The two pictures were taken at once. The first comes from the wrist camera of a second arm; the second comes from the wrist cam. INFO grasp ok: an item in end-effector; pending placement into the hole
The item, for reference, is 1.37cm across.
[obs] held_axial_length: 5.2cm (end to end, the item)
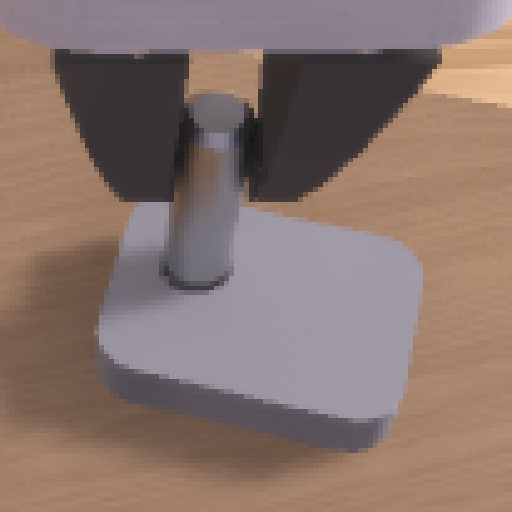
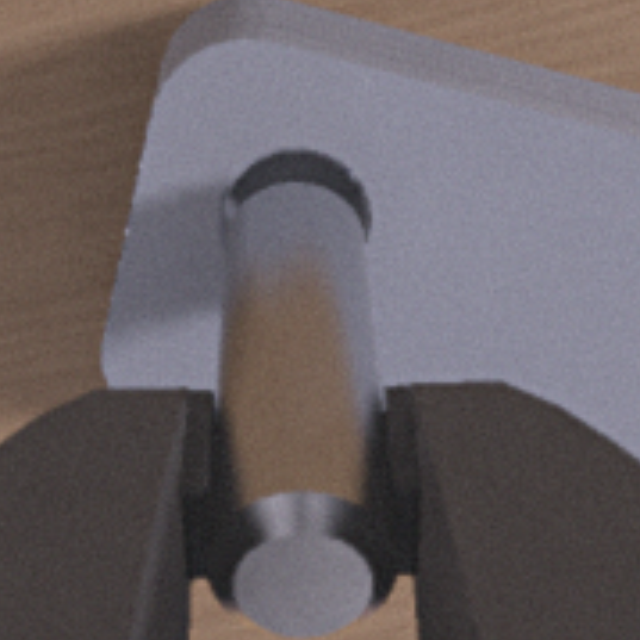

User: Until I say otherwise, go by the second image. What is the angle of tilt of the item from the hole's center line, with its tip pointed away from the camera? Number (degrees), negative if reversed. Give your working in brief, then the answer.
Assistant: Tip at (294, 237)
50 mm back along its center line: (302, 572)
If it were straight, that would be at (300, 556)
The difference has a component of 16.0 px further from the camera
At about 11.08 px/mm, that's 16.0 / 11.08 = 1.4 mm
Its rear end leans asin(1.4 / 50) = 2° that way, so its tip points nearer to the camera
Answer: -2
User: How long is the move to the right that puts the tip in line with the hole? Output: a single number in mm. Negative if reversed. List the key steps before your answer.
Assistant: Tip at (294, 237), hole at (294, 220)
Gap along the axis ≈ 2.3 mm
Pushed straight in, it lands at (294, 227)
Its miss has a component of 0.2 px to the right
Scale that way ≈ 10.06 px/mm
Offset = 0.2 / 10.06 = 0.0 mm
Answer: 0.0
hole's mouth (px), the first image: (195, 263)
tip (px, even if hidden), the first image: (196, 260)
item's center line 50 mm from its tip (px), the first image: (217, 117)
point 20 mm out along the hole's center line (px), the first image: (202, 208)
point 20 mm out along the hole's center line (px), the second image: (296, 320)
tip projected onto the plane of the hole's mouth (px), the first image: (195, 266)
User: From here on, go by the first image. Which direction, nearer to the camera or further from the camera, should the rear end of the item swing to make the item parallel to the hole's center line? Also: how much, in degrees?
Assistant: further, 2 degrees
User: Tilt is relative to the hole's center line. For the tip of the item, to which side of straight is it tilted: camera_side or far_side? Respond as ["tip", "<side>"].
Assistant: ["tip", "far_side"]
